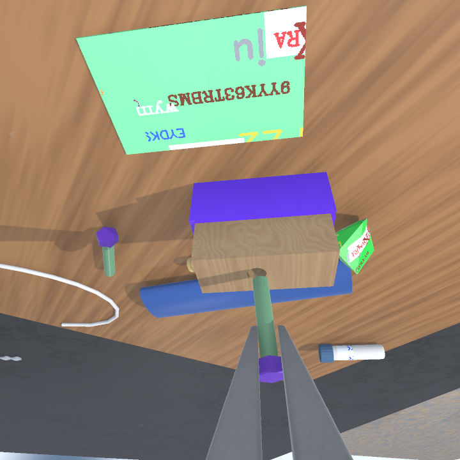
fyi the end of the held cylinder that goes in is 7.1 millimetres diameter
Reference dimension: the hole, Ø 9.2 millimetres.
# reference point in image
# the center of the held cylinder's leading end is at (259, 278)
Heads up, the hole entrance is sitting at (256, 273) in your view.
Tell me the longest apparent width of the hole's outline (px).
20
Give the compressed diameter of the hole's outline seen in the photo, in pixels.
11
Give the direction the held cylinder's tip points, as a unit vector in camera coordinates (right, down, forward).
[-0.05, -0.74, 0.67]
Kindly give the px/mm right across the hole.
2.1
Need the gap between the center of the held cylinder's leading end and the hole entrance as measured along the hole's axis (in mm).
4
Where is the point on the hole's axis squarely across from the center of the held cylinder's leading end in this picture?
(256, 280)
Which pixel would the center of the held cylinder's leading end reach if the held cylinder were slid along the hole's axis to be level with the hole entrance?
(259, 271)
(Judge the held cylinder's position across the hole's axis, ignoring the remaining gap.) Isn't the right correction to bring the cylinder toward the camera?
No
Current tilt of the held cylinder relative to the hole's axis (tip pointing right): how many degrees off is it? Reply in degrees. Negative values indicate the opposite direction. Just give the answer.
-3
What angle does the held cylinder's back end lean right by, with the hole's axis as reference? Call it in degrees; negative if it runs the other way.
3
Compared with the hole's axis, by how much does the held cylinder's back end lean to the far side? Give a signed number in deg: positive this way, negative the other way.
0
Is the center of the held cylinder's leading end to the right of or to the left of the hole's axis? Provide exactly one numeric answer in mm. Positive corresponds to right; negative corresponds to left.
1
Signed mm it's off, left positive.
-1 mm
